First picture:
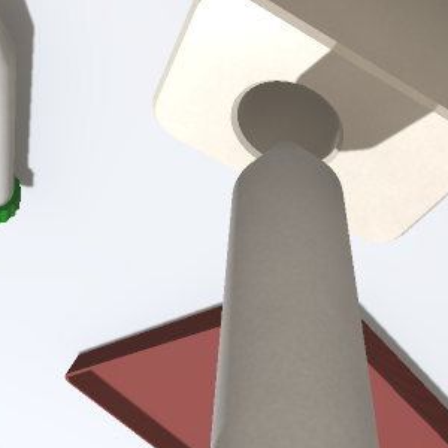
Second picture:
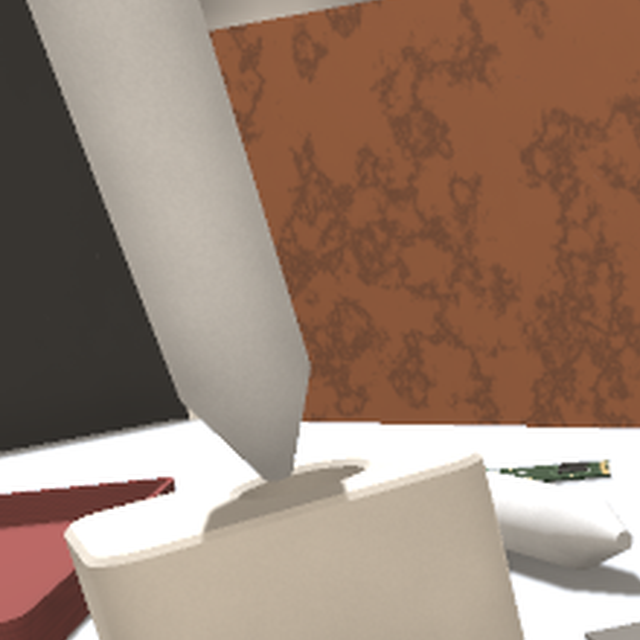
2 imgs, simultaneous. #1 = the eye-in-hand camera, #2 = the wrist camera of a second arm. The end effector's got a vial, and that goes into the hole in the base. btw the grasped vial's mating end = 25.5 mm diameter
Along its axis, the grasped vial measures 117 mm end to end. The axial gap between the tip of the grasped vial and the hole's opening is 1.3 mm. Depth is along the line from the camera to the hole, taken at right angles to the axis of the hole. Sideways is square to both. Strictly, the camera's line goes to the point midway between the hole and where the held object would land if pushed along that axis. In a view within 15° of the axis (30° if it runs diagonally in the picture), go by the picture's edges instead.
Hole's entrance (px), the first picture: (286, 128)
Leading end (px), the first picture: (286, 151)
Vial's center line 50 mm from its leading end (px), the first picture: (289, 274)
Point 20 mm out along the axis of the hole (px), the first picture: (265, 185)
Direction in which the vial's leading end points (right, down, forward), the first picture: [0.00, -0.65, 0.76]
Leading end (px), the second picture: (277, 473)
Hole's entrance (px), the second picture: (300, 478)
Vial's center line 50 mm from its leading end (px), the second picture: (202, 254)
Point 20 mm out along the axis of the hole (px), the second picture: (275, 385)
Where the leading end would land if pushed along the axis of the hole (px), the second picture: (279, 478)
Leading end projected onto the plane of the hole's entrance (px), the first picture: (287, 148)

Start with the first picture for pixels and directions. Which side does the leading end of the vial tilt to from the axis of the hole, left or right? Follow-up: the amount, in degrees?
Left, 10 deg

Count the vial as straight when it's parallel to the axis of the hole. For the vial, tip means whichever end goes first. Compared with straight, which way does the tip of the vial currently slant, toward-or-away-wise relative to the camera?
Away from the camera

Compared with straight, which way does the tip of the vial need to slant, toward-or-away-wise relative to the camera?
Toward the camera

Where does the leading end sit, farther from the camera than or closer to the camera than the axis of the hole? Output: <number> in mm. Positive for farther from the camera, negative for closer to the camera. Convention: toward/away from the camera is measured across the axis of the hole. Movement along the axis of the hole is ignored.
6.0

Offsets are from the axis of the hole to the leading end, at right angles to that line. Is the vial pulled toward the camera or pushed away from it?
pushed

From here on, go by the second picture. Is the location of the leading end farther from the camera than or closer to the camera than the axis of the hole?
Farther

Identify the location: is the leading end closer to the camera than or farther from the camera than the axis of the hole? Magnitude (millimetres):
Farther, 4.8 mm
